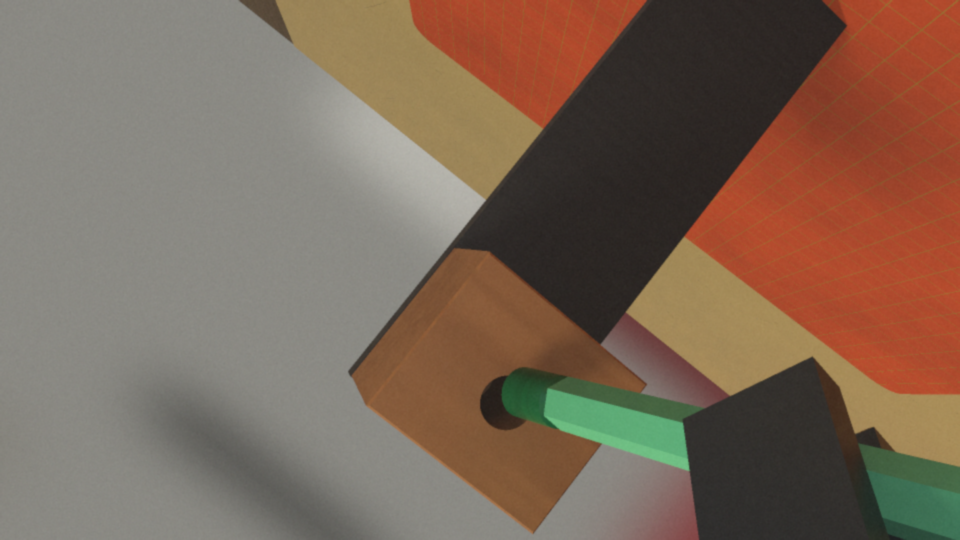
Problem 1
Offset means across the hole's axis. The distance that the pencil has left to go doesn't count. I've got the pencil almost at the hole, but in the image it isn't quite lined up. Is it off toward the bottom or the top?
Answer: top
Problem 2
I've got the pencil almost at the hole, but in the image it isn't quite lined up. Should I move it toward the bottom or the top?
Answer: bottom
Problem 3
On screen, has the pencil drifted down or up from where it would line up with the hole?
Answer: Up
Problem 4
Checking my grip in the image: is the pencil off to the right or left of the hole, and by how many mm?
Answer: Right, 2.1 mm
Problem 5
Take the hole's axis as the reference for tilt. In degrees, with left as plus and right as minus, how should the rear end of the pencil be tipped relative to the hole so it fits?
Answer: +19.4°
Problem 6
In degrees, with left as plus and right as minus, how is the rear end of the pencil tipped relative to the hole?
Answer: -19.4°
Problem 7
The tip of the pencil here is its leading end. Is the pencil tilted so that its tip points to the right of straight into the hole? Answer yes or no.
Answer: no
